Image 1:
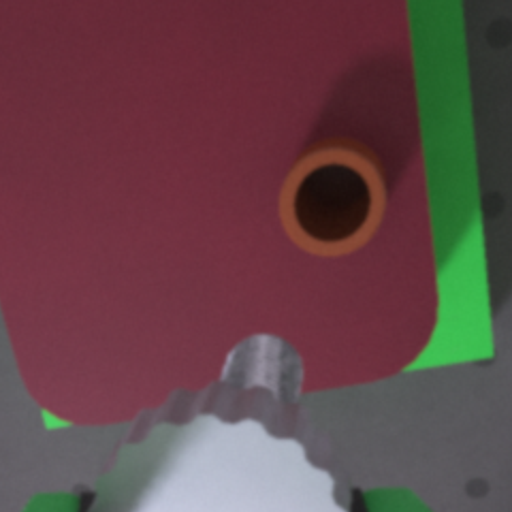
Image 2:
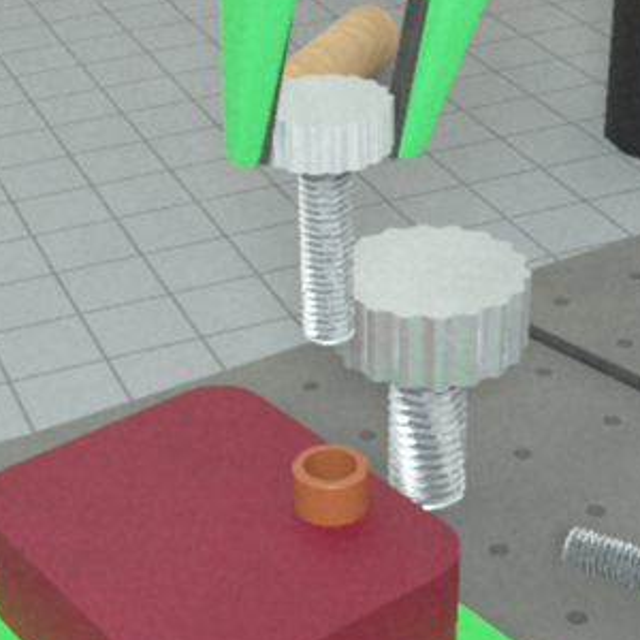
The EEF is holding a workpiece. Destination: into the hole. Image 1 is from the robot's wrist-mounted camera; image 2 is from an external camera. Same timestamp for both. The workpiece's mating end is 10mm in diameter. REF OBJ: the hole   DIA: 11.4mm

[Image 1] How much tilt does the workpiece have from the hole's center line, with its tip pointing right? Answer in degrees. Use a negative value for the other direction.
0
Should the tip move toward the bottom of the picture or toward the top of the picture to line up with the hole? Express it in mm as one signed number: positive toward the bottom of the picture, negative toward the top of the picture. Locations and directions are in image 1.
-13
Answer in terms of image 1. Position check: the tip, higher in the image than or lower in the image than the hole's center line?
lower
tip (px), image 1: (264, 370)
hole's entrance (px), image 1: (332, 203)
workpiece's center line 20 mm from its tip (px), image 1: (247, 429)
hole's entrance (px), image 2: (330, 464)
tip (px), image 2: (329, 332)
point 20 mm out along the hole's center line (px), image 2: (328, 384)
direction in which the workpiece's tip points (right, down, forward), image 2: [0.06, 0.85, 0.52]
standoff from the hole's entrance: 40 mm
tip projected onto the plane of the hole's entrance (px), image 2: (333, 504)
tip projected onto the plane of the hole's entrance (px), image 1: (288, 287)
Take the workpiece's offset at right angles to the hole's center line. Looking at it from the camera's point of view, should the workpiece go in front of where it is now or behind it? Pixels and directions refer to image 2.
behind
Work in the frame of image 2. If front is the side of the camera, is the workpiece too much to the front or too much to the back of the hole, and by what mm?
Too much to the front, 14 mm.
